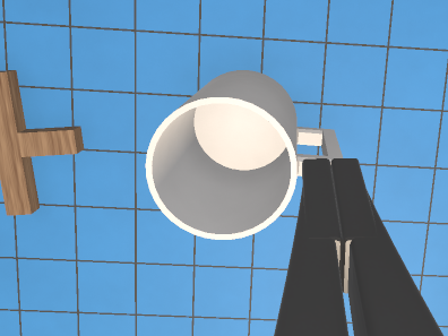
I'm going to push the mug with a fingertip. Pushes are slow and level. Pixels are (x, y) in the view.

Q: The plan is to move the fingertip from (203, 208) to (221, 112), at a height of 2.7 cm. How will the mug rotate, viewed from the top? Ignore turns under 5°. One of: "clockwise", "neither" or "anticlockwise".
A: clockwise
